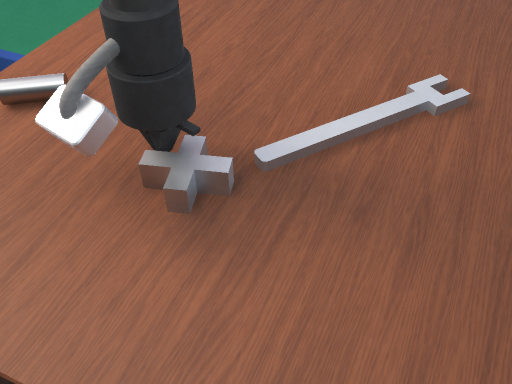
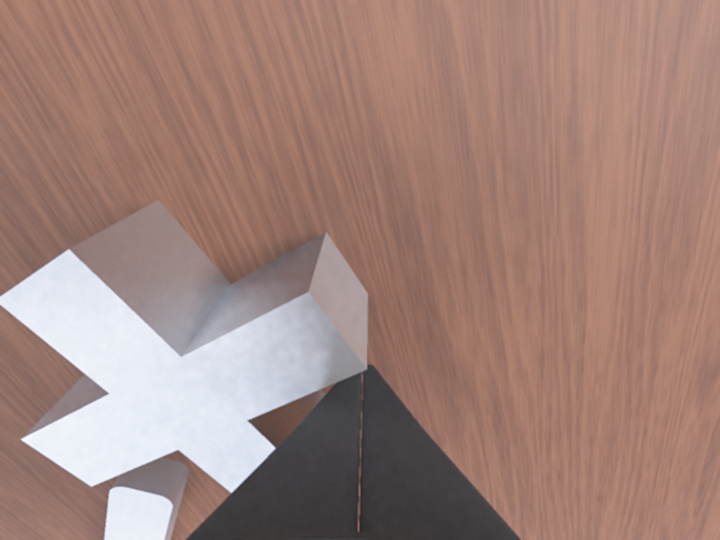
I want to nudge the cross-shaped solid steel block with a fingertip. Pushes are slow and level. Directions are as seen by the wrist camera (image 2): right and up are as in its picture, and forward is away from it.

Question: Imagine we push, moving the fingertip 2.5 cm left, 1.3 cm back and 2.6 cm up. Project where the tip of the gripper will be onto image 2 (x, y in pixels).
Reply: (263, 296)

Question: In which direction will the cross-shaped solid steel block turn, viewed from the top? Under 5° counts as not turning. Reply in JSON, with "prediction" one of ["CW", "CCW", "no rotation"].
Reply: {"prediction": "CCW"}
